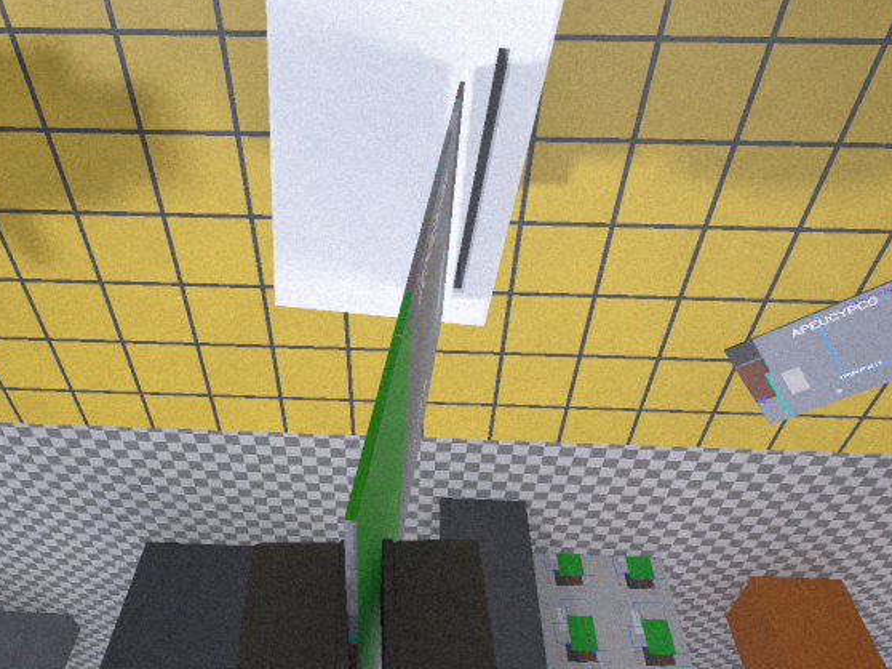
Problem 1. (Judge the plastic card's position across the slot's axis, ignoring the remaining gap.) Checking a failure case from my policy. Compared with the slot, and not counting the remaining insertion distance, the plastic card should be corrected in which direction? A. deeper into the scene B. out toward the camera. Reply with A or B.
B

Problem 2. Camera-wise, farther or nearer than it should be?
Farther

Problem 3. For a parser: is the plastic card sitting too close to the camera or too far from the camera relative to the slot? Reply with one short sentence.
It is too far from the camera.

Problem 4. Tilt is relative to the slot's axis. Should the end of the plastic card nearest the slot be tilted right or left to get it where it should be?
left

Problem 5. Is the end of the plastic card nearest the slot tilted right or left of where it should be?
right

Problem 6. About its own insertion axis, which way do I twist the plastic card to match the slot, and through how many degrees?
Clockwise, through 4 degrees.

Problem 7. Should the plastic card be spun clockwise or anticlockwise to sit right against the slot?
clockwise

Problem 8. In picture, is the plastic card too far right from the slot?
No

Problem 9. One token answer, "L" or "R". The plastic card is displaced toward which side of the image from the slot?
L

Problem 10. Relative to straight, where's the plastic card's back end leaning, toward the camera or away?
It's leaning toward the camera.
